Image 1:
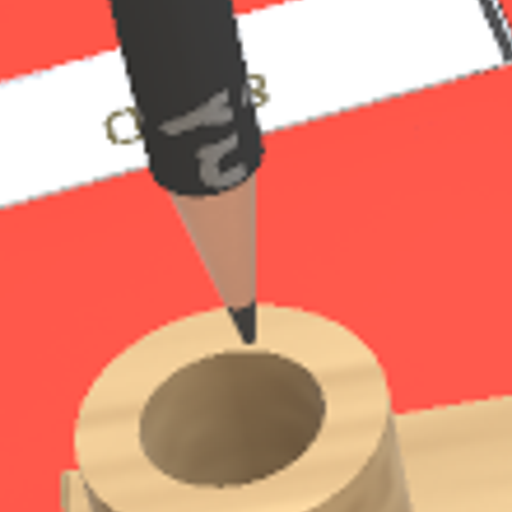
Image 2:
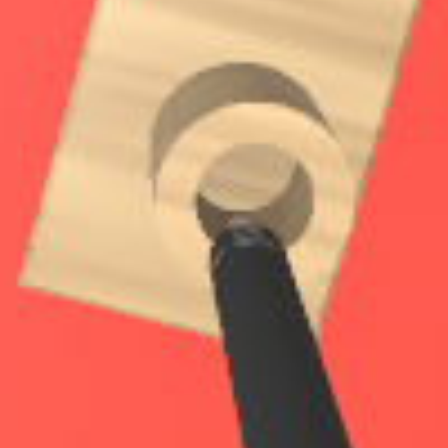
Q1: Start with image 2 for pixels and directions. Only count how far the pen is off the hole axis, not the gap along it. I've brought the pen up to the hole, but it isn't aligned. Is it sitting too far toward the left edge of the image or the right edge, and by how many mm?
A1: The left edge, 2.5 mm
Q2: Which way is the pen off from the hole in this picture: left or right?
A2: left
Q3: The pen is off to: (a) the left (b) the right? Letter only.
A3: a
